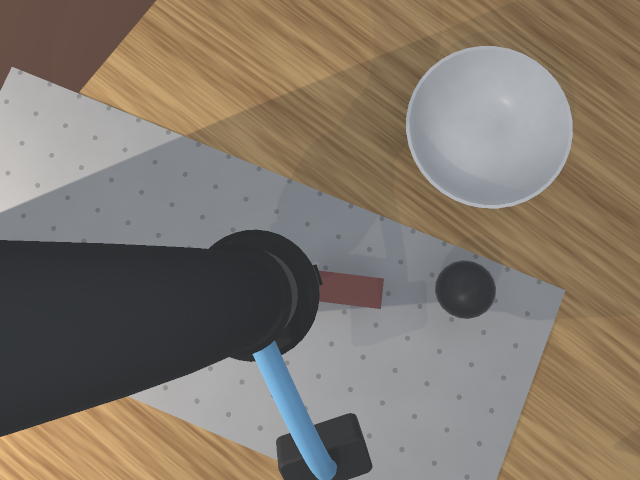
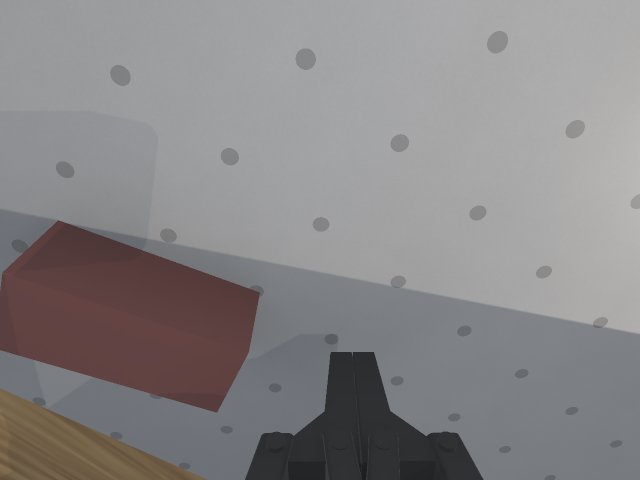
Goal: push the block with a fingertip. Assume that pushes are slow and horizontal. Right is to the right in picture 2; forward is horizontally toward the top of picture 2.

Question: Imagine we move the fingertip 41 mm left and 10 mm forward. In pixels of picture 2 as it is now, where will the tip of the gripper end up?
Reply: (215, 351)

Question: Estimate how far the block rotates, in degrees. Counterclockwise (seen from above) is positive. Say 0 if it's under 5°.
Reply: 0

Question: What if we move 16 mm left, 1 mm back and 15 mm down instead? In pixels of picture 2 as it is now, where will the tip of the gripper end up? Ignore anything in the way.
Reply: (300, 341)

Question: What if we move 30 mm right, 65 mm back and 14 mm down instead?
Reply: (414, 458)

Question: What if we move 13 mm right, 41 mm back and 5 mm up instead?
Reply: (384, 469)
